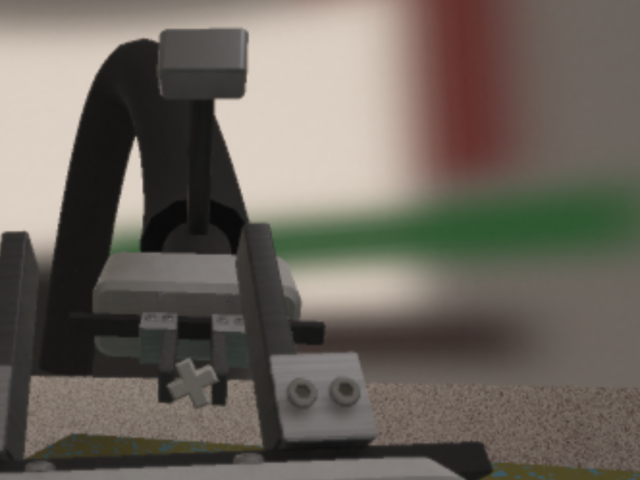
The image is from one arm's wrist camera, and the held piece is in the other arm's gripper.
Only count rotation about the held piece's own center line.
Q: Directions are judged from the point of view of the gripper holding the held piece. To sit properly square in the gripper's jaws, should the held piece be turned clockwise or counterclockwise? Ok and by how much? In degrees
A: counterclockwise, 26.7 degrees
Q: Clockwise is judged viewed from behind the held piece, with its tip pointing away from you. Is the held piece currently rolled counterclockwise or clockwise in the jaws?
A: clockwise
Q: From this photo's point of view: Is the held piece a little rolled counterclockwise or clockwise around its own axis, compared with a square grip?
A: counterclockwise
